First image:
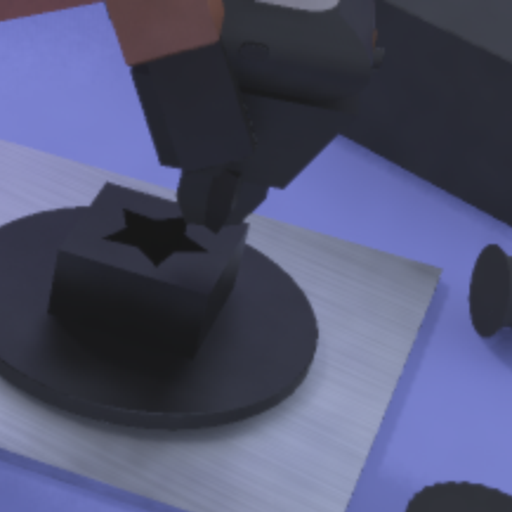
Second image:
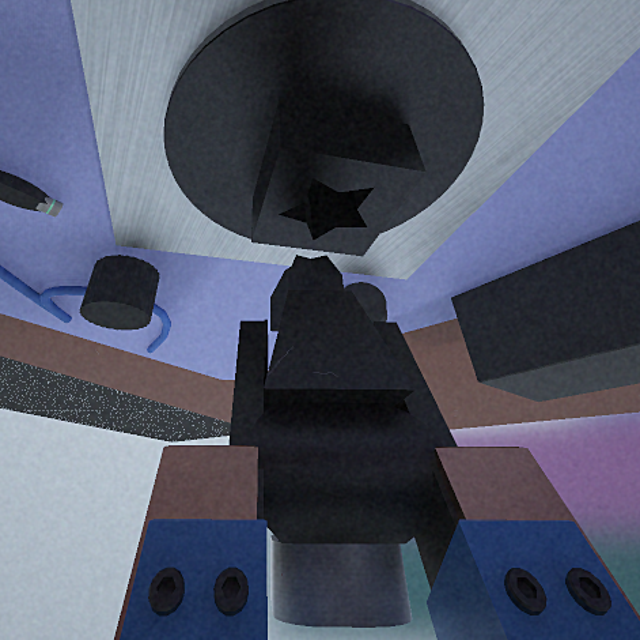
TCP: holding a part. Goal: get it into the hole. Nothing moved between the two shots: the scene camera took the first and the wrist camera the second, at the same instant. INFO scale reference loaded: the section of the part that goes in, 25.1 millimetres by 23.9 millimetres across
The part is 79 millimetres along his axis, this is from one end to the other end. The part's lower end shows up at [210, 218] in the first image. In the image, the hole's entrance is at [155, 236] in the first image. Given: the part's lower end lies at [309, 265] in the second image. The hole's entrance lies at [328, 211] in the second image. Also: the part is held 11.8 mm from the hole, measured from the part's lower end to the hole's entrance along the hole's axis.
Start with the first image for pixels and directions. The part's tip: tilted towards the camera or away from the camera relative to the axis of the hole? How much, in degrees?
0.1 deg away

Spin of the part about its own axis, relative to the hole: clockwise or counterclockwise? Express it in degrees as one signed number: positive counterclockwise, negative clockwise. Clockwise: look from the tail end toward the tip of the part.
11.1

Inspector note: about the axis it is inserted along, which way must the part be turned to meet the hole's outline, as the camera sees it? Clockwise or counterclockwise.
clockwise

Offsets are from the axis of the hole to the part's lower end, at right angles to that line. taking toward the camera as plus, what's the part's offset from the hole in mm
+5 mm
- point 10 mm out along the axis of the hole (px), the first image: [162, 205]
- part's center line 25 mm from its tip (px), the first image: [230, 137]
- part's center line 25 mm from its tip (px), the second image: [314, 341]
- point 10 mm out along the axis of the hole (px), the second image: [332, 236]
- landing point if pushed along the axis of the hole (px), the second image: [307, 236]
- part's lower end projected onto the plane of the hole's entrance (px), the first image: [201, 255]
